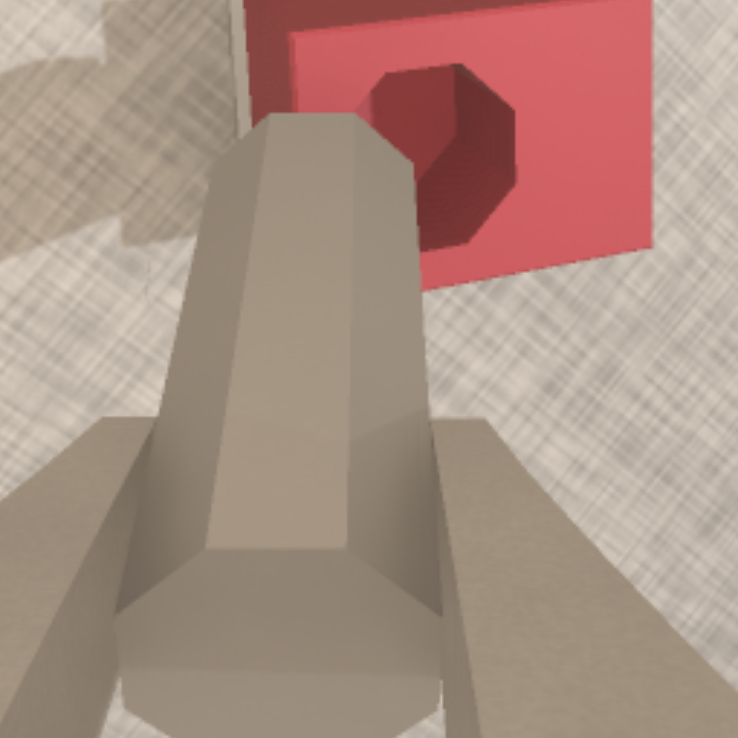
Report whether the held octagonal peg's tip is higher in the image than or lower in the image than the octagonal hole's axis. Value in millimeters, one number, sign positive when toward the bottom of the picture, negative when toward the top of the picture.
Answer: 1.2
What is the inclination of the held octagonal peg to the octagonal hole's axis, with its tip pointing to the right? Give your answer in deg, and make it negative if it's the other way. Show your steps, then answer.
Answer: Tip at (313, 198)
50 mm back along its center line: (294, 467)
If it were straight, that would be at (433, 363)
The difference has a component of 130.9 px to the left
At about 9.02 px/mm, that's 130.9 / 9.02 = 14.5 mm
Its tail end leans asin(14.5 / 50) = 17° that way, so its tip points to the right
=> 17
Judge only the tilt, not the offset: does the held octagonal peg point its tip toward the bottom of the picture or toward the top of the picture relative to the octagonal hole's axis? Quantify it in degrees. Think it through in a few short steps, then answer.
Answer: Tip at (313, 198)
50 mm back along its center line: (294, 467)
If it were straight, that would be at (433, 363)
The difference has a component of 99.7 px toward the bottom of the picture
At about 8.56 px/mm, that's 99.7 / 8.56 = 11.6 mm
Its tail end leans asin(11.6 / 50) = 13° that way, so its tip points toward the top of the picture
=> 13° up
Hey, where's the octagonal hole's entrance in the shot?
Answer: (427, 160)
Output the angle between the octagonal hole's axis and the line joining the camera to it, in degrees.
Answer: 28
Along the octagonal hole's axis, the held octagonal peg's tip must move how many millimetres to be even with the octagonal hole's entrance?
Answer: 7.1 mm
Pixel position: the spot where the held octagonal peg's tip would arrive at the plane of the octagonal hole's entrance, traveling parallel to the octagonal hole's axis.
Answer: (302, 181)
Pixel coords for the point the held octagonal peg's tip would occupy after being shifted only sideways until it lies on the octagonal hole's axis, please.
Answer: (443, 175)
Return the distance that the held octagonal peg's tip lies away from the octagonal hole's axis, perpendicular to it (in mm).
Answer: 20.5
